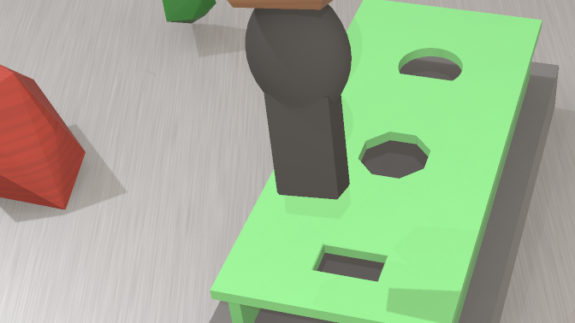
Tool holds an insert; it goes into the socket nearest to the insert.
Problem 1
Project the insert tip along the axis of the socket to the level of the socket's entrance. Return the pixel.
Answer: (323, 275)

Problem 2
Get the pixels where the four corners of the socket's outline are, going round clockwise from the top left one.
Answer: (323, 243), (387, 254), (377, 280), (312, 269)

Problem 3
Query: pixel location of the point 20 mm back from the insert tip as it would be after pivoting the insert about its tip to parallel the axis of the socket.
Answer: (305, 118)

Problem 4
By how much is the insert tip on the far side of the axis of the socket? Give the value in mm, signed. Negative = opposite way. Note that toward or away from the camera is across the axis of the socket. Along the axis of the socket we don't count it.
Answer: -3.5

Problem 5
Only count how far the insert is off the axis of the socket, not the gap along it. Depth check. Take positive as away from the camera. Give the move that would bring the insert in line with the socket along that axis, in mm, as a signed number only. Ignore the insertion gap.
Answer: +3.5

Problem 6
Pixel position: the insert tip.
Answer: (313, 190)

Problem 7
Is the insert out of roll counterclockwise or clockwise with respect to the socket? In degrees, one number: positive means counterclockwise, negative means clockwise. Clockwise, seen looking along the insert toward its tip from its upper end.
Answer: -3

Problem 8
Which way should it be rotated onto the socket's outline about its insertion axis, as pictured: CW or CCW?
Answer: CCW

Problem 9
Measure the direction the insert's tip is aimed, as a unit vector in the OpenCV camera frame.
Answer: [0.06, 0.89, 0.46]

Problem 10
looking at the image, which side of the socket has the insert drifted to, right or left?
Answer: left

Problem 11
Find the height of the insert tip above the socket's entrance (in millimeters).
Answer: 27.0

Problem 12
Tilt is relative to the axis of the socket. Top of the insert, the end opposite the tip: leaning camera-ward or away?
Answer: Away

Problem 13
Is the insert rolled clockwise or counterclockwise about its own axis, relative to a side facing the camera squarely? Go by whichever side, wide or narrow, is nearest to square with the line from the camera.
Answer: clockwise

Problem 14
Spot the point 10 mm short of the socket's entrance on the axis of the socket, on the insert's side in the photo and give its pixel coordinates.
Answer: (347, 232)

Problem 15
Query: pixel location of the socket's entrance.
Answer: (350, 262)

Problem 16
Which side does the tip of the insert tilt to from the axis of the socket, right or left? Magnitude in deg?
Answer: 1° right

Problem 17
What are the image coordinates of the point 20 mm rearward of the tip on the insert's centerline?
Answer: (303, 104)
